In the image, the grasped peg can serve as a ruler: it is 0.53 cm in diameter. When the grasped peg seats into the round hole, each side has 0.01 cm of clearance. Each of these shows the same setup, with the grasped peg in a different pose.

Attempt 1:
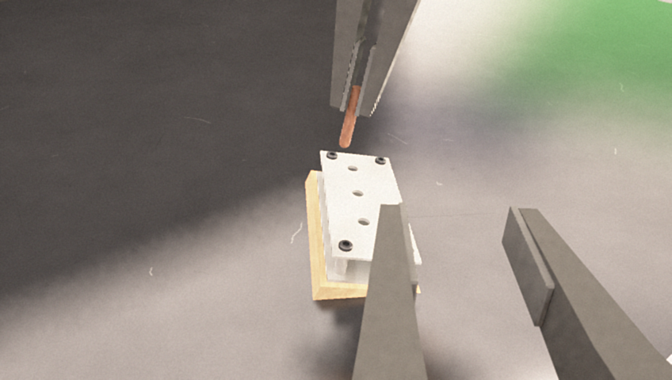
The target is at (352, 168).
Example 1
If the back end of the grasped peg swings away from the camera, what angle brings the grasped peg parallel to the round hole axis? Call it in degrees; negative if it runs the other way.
-1
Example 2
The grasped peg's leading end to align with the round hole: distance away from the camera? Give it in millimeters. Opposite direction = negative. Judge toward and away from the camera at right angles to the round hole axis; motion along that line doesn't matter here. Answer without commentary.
-2.7
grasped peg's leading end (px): (343, 146)
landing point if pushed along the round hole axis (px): (340, 163)

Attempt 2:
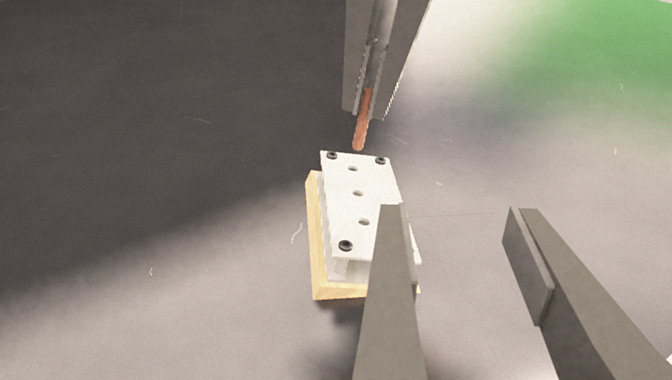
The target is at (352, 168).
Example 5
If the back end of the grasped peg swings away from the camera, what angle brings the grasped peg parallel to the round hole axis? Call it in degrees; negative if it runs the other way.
+1
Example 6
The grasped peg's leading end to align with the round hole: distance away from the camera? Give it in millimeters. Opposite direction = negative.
0.0
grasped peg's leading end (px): (356, 149)
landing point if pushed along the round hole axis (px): (352, 168)

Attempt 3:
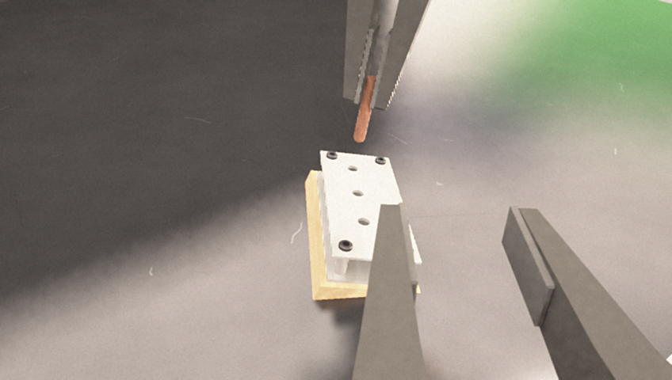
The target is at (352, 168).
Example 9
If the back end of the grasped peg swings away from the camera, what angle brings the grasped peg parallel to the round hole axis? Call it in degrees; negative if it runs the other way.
0
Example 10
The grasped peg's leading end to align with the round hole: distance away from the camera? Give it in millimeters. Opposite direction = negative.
+8.8
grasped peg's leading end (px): (358, 141)
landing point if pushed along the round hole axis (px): (350, 177)

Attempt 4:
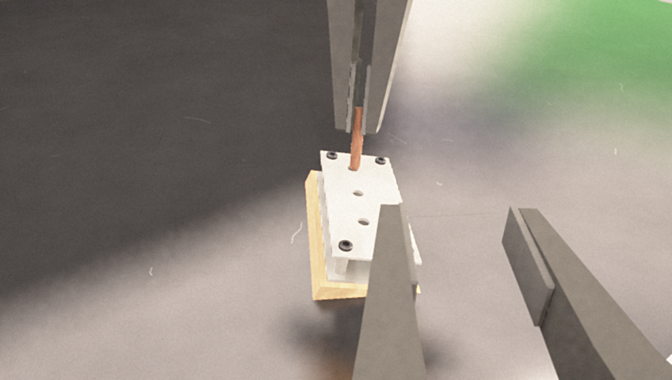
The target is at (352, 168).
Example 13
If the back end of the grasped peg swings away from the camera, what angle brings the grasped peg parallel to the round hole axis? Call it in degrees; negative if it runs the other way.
-9
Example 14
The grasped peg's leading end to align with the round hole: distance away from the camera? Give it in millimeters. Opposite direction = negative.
+1.4
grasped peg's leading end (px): (354, 169)
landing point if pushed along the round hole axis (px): (354, 170)

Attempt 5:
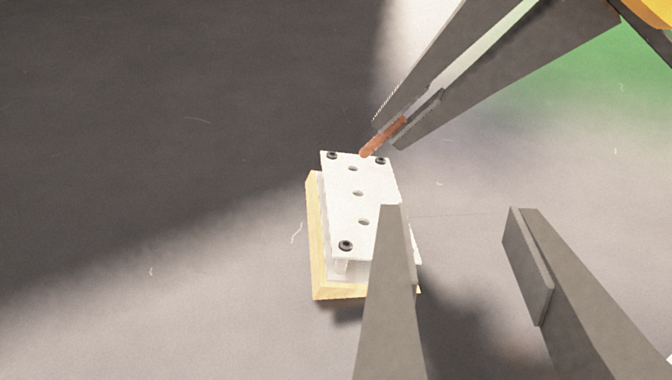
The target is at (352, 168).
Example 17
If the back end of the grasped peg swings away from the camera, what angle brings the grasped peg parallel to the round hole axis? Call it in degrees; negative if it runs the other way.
+11
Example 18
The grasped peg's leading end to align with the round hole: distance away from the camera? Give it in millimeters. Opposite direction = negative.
-4.7
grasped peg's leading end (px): (361, 156)
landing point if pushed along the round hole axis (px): (358, 165)

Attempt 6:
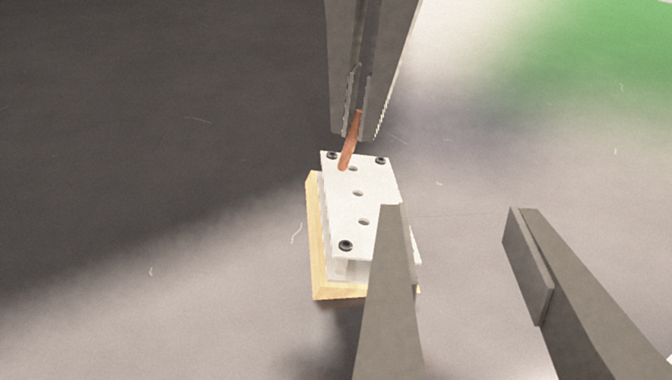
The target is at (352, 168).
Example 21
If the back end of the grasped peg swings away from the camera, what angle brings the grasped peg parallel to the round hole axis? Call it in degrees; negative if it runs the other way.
-9
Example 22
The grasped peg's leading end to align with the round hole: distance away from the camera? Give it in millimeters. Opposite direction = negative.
+5.0
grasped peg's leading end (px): (340, 170)
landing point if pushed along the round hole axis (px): (340, 171)

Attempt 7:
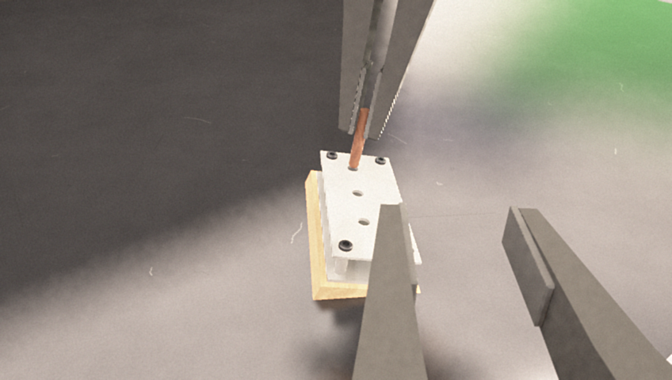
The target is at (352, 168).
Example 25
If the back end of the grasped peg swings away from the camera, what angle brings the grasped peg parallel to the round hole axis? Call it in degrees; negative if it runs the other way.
0
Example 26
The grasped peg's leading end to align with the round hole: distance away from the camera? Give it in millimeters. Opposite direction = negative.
0.0
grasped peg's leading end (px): (353, 167)
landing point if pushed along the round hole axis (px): (352, 168)
